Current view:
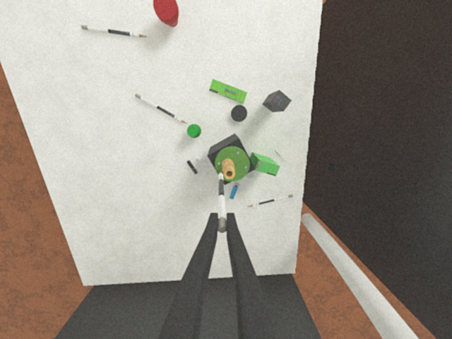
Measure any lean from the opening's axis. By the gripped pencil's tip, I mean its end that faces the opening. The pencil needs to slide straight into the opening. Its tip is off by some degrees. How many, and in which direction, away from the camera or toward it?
4.3 degrees, toward the camera.
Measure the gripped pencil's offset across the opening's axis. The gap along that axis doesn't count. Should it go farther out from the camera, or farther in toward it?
Farther out from the camera, 5 mm.
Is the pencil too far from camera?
No
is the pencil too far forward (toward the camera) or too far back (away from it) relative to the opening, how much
too far forward, 5 mm
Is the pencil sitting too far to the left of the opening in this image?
Yes
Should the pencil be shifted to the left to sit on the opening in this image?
No
